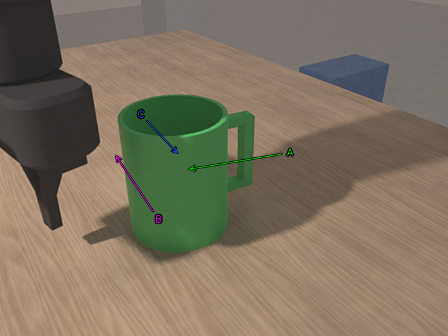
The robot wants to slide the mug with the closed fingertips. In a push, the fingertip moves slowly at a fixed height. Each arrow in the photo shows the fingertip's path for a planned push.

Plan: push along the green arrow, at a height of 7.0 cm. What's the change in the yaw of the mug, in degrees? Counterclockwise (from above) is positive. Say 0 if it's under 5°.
-32

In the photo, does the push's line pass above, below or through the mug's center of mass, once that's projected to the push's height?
Below it

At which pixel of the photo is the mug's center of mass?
(184, 176)

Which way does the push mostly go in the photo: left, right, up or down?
left
